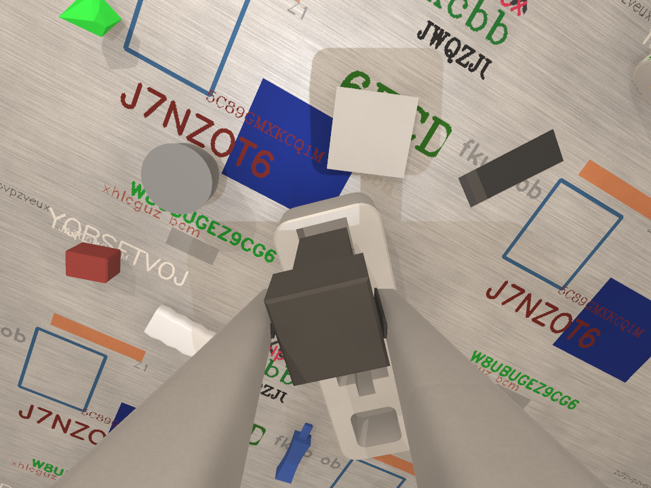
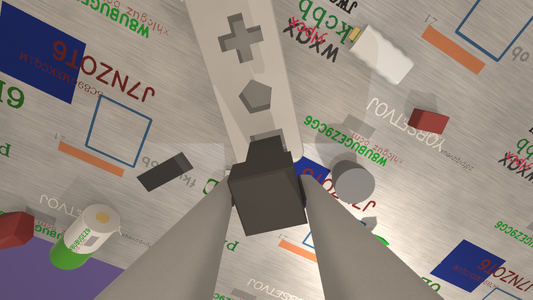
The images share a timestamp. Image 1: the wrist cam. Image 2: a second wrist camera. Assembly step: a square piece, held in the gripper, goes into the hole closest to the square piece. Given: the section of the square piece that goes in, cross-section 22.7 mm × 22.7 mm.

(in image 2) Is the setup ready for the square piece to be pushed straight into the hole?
Yes. It's lined up and straight, so slide it straight in.

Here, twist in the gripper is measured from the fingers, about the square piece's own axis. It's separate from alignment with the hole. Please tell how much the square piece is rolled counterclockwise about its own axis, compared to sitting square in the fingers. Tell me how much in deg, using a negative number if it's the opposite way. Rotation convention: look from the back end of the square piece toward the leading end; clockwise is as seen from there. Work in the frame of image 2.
+14
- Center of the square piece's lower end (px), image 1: (329, 254)
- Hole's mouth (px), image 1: (327, 247)
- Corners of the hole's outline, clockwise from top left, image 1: (295, 229), (346, 216), (357, 264), (309, 275)
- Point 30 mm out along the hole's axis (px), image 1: (327, 269)
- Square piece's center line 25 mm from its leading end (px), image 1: (329, 275)
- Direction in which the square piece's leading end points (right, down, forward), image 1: [0.00, -0.35, 0.94]
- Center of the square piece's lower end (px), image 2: (268, 152)
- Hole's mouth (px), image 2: (269, 147)
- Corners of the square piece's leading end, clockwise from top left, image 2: (250, 142), (280, 134), (286, 162), (258, 169)
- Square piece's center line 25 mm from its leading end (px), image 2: (268, 165)
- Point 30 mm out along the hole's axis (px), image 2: (269, 162)
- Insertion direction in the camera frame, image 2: [0.00, -0.35, 0.94]
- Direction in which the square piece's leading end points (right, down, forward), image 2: [0.00, -0.35, 0.94]
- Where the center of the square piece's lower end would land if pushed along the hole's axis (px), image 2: (268, 147)
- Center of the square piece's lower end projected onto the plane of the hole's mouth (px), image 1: (329, 247)
